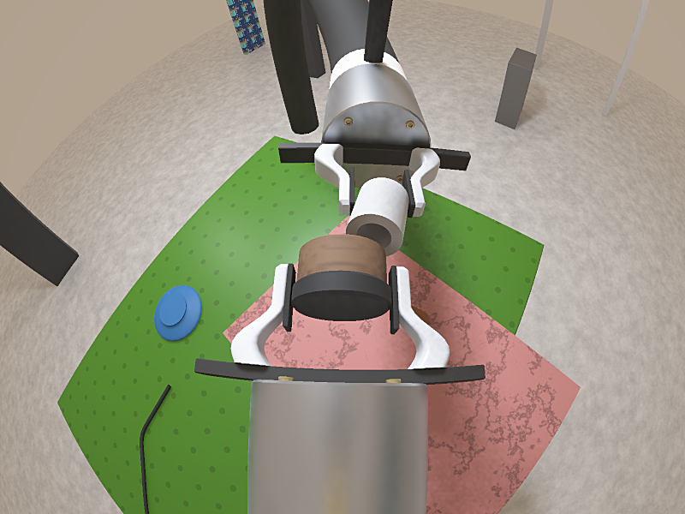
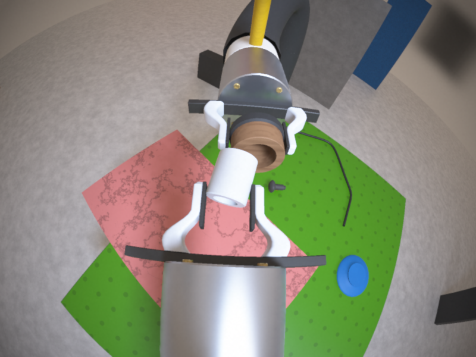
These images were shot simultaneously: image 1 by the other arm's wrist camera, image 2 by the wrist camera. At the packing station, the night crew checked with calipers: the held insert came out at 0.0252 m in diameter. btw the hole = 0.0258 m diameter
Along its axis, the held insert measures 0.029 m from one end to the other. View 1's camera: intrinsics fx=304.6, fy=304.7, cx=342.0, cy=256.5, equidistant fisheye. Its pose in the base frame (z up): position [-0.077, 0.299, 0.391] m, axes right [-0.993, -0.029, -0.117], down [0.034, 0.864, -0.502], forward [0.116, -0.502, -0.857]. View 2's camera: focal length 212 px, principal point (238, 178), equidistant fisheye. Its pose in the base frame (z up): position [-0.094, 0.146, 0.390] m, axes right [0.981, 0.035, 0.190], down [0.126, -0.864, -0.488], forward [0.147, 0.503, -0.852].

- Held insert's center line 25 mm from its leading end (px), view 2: (227, 194)
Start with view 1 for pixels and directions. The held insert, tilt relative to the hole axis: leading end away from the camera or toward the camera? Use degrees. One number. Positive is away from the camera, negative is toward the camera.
-17
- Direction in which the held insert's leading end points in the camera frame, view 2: [0.27, -0.91, 0.31]
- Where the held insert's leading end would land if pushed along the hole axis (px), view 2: (238, 150)
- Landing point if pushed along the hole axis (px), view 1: (374, 250)
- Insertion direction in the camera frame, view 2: [0.02, -0.83, 0.56]
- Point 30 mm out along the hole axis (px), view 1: (343, 199)
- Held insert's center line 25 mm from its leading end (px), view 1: (382, 202)
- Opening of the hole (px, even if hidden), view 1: (342, 255)
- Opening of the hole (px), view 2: (257, 157)
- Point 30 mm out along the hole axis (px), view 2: (259, 195)
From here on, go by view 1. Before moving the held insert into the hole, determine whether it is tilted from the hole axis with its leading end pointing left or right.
Left
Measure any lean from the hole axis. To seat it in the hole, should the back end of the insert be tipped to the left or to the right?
left
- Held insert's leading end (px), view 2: (238, 158)
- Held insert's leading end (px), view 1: (373, 236)
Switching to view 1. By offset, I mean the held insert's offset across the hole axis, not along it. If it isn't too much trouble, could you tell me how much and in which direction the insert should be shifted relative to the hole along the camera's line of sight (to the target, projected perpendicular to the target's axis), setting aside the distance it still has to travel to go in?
5 mm away from the camera
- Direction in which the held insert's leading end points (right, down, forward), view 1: [-0.25, 0.72, -0.65]
